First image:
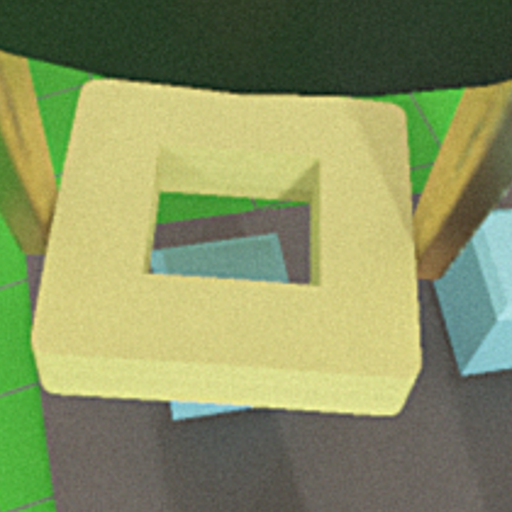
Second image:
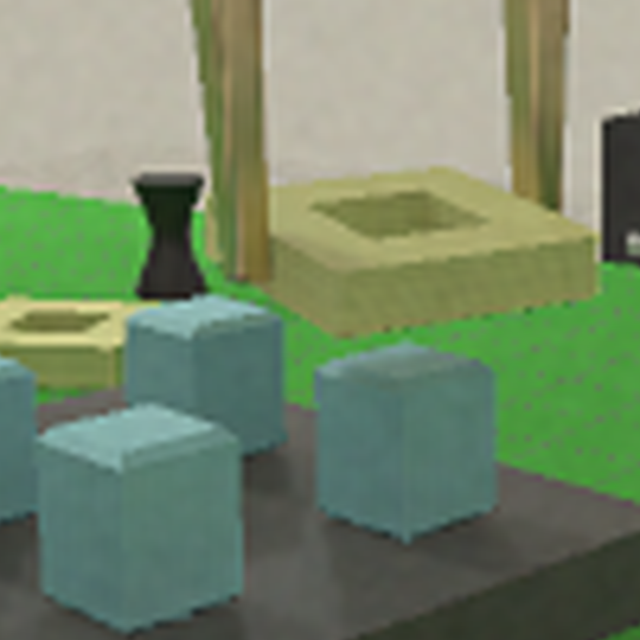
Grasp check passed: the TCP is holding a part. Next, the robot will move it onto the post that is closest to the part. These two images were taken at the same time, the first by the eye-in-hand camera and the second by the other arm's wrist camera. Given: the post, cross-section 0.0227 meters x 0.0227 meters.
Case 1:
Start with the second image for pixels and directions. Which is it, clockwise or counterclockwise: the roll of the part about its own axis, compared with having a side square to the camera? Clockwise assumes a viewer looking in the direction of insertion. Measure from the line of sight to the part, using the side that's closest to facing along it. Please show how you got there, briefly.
Across its bottom, its midline runs from [264, 294] to [519, 257]
Square to the camera, that would run from [249, 270] to [543, 279]
So it's rolled about 30° counterclockwise
So: counterclockwise
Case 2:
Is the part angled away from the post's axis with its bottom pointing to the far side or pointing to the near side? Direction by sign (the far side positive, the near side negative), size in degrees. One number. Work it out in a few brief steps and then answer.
If it were straight, the part would be seen about 78° from end-on
It's seen about 73° from end-on
Its top leans 78 - 73 = 5° to the near side, so its bottom points to the far side
So: 5
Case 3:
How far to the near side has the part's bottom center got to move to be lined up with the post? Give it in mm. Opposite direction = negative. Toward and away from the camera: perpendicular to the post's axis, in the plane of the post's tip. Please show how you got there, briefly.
The second image: bottom at [396, 275], post at [404, 360]
The first image: bottom at [231, 256], post at [226, 291]
Let g be the gap along the axis, d the offset away from the second image's camera, and s the offset to the right in the second image
s ≈ -1.2 mm
In the second image it looks 15.1 mm out along the axis: 0.97 g + 0.25 d = 15.1
In the first image it looks 5.6 mm out along the axis: 0.47 g - 0.77 d + 0.43 s = 5.6
Solving: g = 15.2 mm, d = 1.3 mm
So: 1.3
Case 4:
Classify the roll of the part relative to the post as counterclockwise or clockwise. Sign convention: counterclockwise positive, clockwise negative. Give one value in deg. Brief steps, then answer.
Across its bottom, its midline runs from [264, 294] to [519, 257]
Matched to the post, that would run from [283, 304] to [498, 249]
So it's rolled about 14° clockwise
So: -14
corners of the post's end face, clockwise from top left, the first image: [163, 253], [269, 238], [291, 332], [180, 349]
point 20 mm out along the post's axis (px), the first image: [230, 230]
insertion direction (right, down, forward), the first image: [-0.10, 0.30, 0.95]
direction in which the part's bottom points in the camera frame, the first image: [-0.12, 0.39, 0.91]
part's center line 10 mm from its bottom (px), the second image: [398, 220]
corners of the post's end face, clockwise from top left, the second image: [330, 360], [406, 342], [478, 359], [402, 379]
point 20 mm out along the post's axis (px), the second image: [403, 250]
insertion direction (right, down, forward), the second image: [0.01, 0.98, 0.18]
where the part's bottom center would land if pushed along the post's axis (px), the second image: [397, 358]
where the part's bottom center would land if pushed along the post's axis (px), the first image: [227, 301]
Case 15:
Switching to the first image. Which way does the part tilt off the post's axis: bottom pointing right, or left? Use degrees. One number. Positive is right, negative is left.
-1
